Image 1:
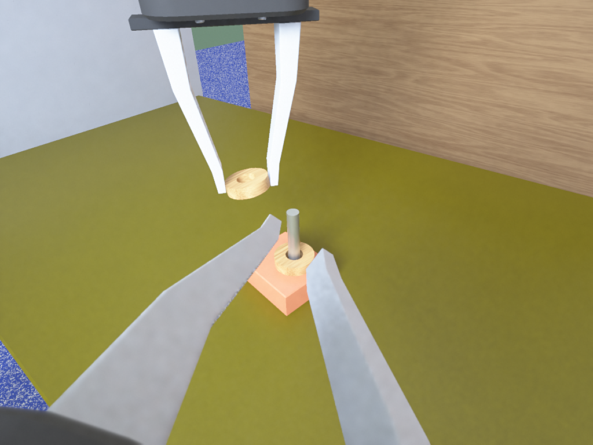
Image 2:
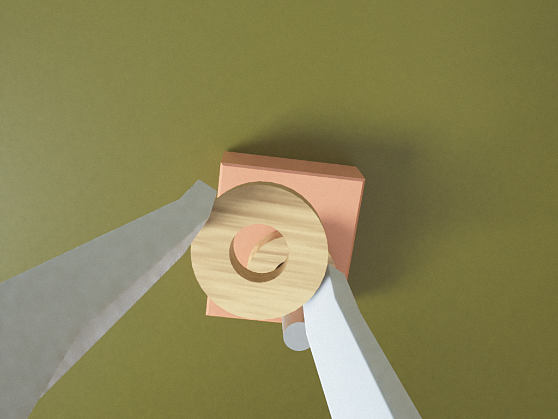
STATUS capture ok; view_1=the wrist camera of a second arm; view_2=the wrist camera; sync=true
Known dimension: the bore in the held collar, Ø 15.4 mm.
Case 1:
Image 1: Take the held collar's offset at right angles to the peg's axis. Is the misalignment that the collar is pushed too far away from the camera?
Yes
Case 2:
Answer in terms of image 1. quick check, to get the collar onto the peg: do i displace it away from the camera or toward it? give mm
toward the camera, 18 mm
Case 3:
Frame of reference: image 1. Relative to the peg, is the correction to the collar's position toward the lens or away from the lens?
Toward the lens
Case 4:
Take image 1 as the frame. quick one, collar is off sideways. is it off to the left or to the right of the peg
to the left
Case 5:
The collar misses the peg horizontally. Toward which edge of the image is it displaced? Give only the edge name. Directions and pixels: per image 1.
left
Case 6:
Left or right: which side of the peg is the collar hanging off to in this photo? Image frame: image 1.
left
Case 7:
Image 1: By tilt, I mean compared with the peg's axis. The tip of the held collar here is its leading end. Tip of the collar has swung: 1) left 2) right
2
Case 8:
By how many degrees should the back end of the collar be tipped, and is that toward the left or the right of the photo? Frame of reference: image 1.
9°, toward the right.
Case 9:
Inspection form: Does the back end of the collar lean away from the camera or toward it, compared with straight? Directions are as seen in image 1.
The back end leans 4° away from the camera.
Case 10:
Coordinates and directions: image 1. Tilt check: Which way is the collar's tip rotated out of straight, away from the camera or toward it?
The tip is rotated 4° toward the camera.
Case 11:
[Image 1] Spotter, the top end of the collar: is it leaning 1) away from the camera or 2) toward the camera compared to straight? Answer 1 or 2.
1
